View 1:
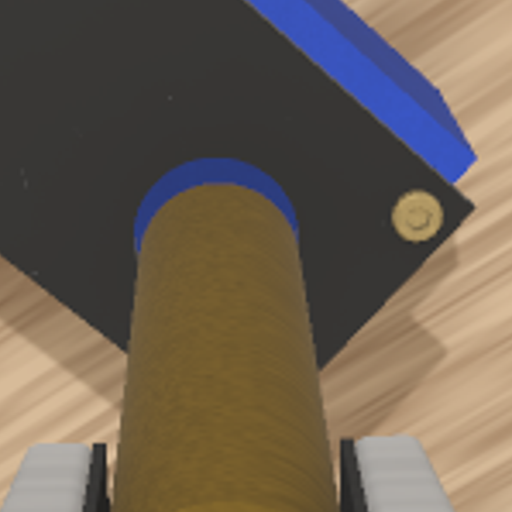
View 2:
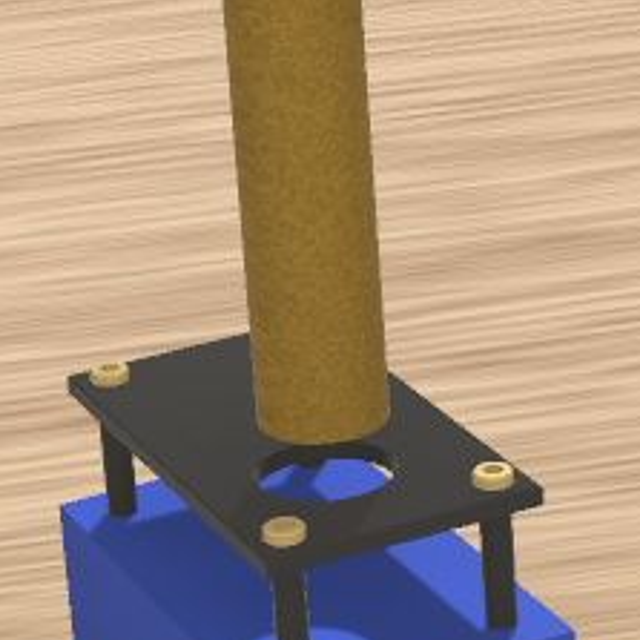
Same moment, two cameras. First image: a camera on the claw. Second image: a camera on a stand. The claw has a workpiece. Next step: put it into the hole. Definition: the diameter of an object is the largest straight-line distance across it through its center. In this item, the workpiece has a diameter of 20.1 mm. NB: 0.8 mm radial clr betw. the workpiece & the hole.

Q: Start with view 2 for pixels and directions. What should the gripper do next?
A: It's lined up and straight, so guide it straight in.
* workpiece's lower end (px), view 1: (219, 261)
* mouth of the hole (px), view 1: (216, 239)
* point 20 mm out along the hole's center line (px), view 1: (216, 291)
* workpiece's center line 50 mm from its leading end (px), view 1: (222, 427)
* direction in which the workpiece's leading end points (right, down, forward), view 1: [0.00, -0.47, 0.88]
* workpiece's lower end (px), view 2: (323, 416)
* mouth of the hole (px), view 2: (325, 470)
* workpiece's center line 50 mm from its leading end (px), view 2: (299, 102)
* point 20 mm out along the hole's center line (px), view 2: (316, 348)
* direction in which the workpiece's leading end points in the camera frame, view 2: [0.07, 0.94, 0.34]
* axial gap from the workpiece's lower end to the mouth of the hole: 8.9 mm
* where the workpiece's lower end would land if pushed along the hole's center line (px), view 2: (327, 470)
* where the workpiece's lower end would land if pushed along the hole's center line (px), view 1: (218, 239)
